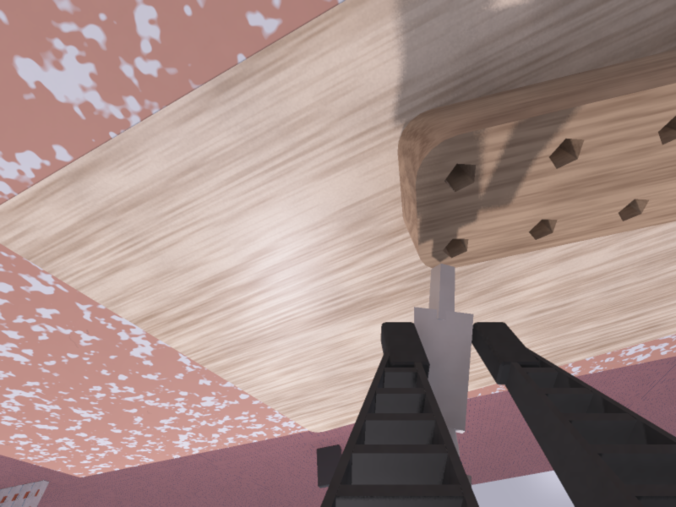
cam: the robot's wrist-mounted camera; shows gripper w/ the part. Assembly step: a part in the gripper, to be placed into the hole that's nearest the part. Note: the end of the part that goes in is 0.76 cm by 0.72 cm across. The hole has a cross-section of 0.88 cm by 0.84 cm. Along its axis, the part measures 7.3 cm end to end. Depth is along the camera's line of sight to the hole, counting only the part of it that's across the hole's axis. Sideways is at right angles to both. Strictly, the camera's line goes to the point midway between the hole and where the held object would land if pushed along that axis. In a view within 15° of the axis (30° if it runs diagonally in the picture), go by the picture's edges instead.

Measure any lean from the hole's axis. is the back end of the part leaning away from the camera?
yes
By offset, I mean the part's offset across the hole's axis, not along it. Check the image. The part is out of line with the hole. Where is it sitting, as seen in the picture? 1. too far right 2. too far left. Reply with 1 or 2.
2
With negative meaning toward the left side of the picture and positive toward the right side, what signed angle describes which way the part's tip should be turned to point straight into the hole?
-23°
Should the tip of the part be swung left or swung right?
It should be swung left.
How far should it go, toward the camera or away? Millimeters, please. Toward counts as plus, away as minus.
+2.4 mm
